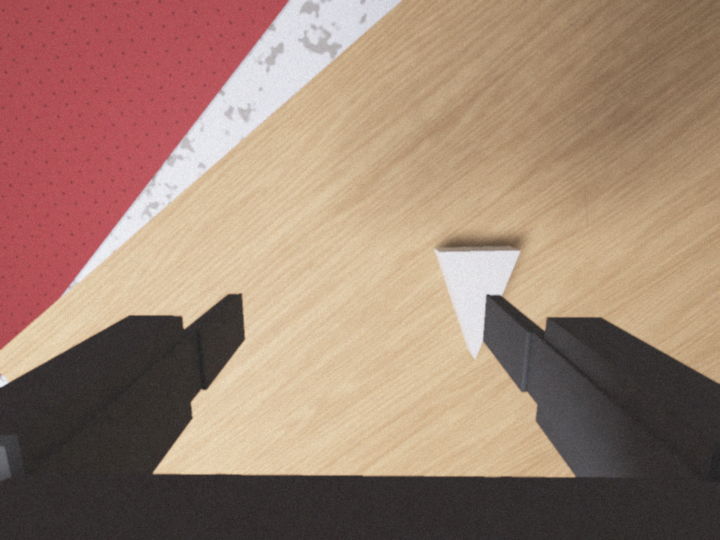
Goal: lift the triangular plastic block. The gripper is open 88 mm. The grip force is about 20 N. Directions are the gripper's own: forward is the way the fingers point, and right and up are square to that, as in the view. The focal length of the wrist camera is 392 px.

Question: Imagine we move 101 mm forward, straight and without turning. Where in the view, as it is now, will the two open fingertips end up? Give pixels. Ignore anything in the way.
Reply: (292, 262) and (435, 263)

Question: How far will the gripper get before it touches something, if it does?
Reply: About 82 mm
